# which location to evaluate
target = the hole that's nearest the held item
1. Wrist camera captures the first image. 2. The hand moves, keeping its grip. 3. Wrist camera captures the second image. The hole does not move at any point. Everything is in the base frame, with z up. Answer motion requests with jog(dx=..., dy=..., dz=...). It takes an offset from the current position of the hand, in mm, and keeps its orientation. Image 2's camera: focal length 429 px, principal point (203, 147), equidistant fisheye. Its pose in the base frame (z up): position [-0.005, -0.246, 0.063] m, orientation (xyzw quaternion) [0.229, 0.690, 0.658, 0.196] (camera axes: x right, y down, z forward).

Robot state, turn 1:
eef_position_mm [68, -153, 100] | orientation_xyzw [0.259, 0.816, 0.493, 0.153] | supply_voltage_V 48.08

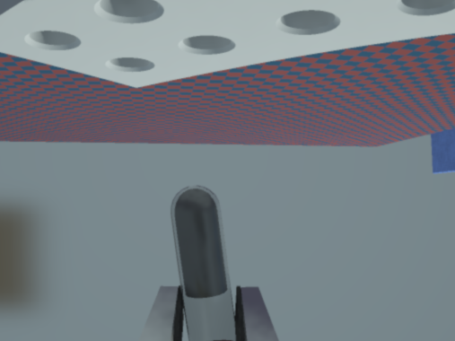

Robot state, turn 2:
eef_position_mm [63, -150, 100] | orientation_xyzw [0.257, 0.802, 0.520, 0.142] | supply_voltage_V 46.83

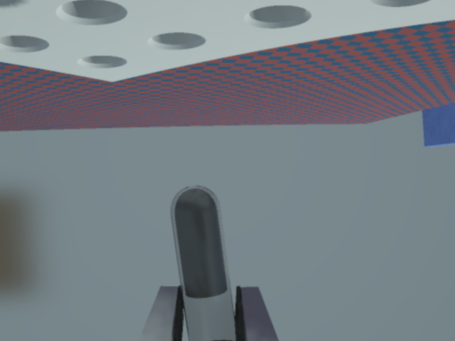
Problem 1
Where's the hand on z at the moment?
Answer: 100 mm
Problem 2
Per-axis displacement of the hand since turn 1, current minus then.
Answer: [-5, 3, 0]
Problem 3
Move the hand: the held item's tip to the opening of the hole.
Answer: jog(dx=7, dy=4, dz=-42)
